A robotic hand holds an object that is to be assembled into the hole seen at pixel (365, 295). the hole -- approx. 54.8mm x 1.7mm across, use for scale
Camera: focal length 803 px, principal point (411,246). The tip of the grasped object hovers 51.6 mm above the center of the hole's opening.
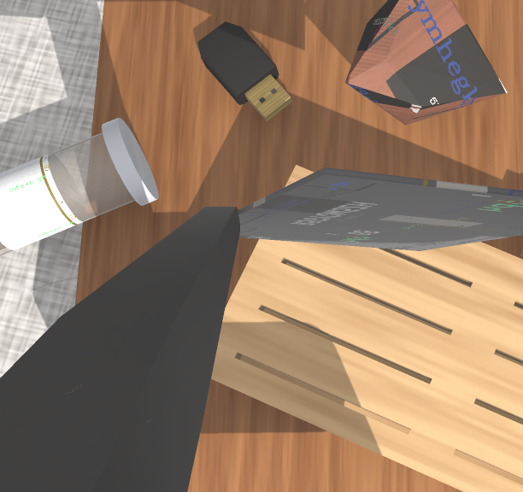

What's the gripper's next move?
Tilt the object's tail end 25 degrees left and 8 degrees up in the image, pivoting on its bottom. Turn it 23 degrees clockwise, as seen from its tail end. Move the object 9.6 mm right and 3.4 mm down in the image. Then slide it straight in.
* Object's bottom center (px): (314,241)
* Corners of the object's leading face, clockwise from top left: (203,230), (414,247), (413,250), (203,234)
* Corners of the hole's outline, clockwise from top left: (285,258), (450,329), (448,334), (282,263)
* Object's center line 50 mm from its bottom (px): (403,219)
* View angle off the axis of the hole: 11 degrees
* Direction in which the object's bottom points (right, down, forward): [-0.42, 0.07, 0.90]
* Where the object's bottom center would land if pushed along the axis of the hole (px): (333,284)
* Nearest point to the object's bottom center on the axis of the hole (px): (355,255)
